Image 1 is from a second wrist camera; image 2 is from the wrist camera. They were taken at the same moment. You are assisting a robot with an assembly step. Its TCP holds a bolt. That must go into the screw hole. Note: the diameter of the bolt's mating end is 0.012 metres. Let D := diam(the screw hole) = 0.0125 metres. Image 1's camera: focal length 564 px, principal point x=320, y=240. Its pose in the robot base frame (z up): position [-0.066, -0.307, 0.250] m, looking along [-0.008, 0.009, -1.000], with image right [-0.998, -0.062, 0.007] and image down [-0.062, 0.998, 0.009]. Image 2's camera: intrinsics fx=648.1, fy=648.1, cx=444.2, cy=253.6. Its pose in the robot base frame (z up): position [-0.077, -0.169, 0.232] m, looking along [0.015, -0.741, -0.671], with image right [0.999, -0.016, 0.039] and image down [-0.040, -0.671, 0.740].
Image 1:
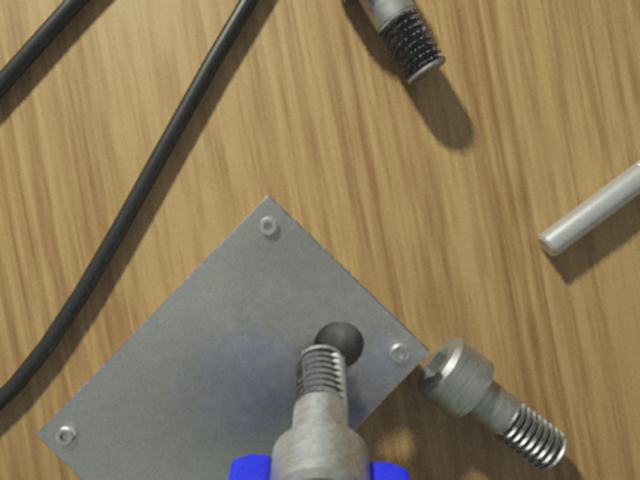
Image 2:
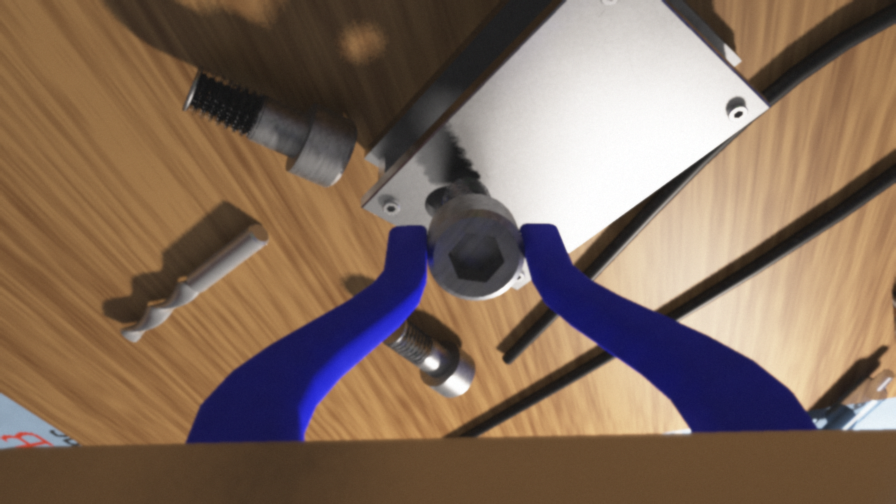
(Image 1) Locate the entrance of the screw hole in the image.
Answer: x=339, y=347
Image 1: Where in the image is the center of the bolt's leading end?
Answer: x=321, y=363
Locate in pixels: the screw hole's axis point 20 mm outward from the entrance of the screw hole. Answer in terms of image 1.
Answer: x=343, y=366
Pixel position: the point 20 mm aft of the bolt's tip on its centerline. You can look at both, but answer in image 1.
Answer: x=320, y=427
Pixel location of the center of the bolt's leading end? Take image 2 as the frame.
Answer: x=466, y=200
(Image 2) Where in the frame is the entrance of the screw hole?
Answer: x=449, y=204
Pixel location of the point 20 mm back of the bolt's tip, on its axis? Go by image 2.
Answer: x=471, y=226
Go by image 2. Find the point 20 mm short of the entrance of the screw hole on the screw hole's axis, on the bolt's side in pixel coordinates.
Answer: x=453, y=264
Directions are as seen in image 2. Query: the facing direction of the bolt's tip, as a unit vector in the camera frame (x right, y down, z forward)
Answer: [-0.01, -0.36, 0.93]
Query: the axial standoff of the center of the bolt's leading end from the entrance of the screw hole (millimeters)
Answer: 3
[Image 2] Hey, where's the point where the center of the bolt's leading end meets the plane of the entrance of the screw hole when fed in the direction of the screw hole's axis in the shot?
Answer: x=466, y=192
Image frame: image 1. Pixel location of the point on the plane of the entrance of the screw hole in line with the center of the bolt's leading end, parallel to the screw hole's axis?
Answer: x=321, y=360
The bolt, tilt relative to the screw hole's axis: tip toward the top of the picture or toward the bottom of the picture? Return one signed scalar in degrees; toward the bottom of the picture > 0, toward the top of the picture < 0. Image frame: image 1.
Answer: -27
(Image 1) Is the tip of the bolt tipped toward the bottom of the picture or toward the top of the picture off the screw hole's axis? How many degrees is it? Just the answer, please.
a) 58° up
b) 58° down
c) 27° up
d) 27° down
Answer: c
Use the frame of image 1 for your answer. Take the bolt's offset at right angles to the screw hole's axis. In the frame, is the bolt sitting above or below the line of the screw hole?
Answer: Below
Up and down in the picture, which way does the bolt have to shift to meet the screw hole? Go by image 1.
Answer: Up
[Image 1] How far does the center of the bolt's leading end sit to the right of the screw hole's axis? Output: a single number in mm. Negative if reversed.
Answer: -4
